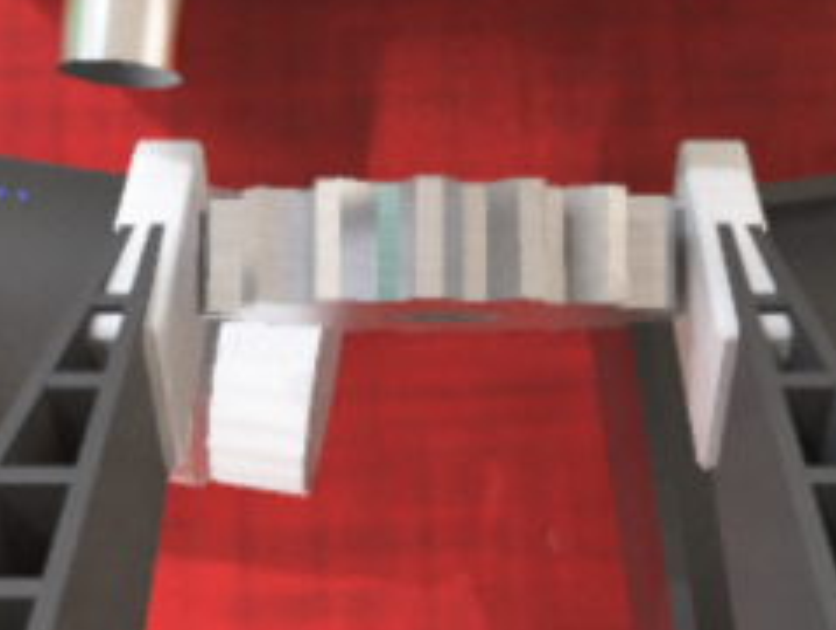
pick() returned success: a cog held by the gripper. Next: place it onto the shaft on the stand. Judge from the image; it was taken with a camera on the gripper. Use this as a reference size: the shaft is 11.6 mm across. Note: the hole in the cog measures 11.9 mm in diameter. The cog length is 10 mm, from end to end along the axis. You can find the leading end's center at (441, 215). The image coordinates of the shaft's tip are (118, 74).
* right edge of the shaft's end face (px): (180, 78)
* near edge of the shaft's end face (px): (112, 59)
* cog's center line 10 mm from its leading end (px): (441, 312)
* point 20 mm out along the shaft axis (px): (102, 281)
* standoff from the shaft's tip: 10.3 mm
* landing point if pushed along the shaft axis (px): (446, 116)
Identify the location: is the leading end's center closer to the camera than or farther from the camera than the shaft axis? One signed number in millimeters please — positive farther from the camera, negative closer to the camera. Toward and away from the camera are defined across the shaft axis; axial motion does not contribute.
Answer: +8.3
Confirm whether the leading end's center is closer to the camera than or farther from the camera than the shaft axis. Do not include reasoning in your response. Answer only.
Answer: farther
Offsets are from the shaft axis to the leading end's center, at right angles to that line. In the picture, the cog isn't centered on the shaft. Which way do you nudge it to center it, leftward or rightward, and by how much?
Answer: Leftward, 32.6 mm
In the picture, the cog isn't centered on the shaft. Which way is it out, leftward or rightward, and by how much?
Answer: Rightward, 32.6 mm
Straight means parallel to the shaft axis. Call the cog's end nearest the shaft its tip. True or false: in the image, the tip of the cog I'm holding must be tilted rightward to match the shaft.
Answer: True
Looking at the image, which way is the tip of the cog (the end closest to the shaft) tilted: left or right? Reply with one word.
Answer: left
